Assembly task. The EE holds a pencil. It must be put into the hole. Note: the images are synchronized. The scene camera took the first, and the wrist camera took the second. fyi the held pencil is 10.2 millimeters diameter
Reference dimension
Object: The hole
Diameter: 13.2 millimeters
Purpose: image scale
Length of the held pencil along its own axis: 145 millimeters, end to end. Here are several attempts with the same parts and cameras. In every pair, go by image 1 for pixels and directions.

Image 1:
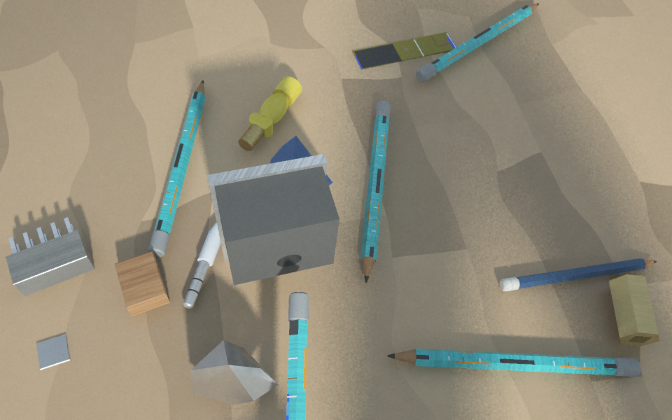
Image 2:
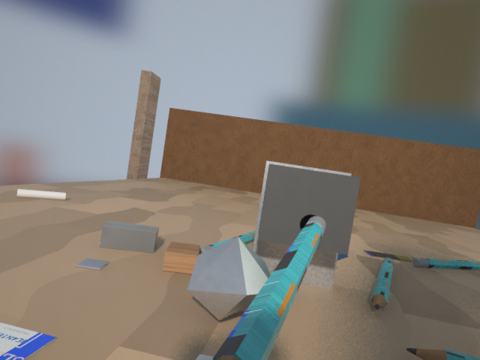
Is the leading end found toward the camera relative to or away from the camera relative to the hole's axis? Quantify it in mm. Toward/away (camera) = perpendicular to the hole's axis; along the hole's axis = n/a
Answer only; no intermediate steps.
4 mm toward
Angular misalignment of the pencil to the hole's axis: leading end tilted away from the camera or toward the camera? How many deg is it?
5.1 deg toward

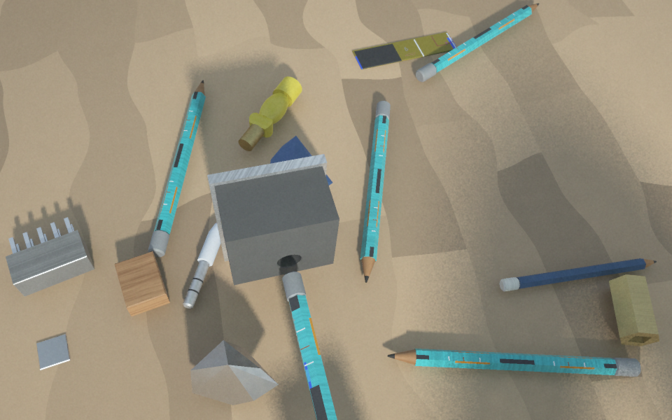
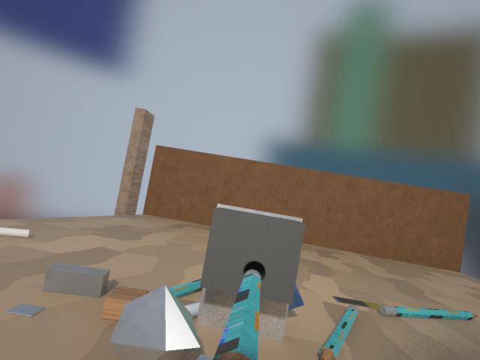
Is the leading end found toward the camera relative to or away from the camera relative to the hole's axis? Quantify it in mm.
2 mm away
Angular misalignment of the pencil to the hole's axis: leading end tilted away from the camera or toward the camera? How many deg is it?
3.7 deg away

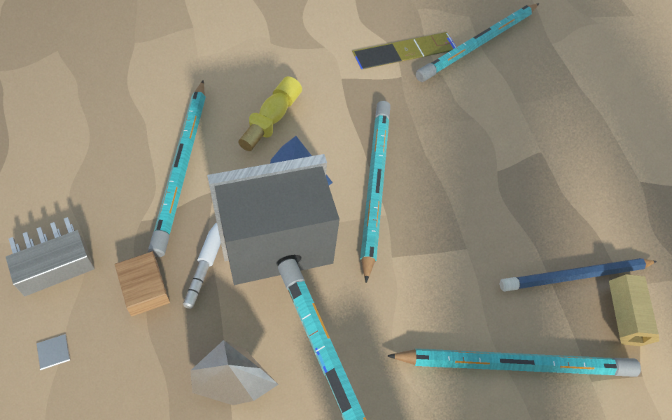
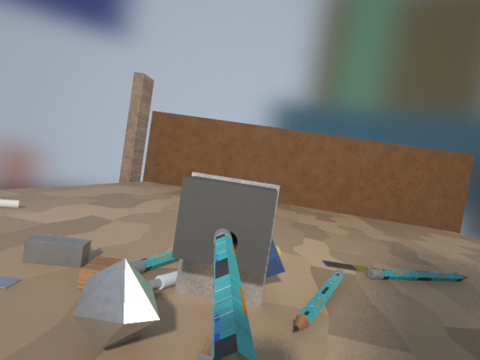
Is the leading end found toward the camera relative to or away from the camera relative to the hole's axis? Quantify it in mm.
4 mm toward
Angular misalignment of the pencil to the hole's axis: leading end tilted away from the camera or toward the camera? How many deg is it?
0.6 deg toward

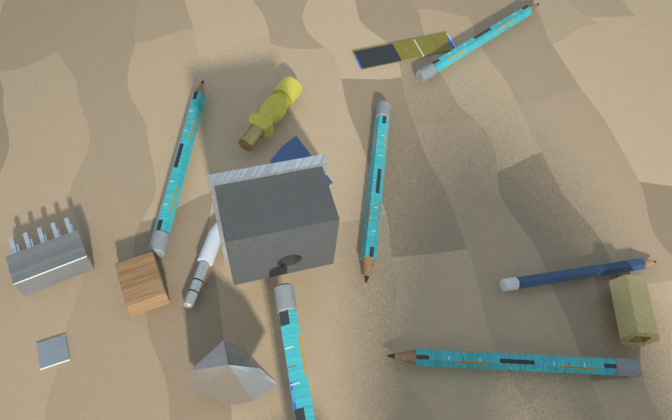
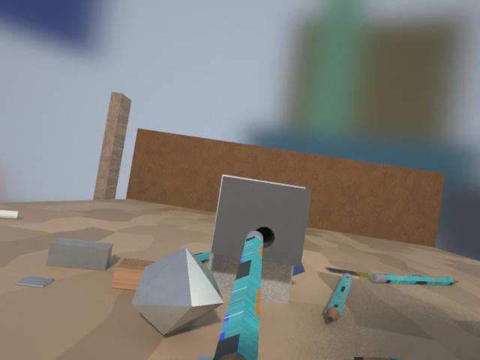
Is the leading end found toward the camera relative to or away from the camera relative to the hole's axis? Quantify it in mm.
1 mm toward
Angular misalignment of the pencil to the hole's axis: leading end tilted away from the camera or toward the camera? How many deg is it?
4.2 deg toward
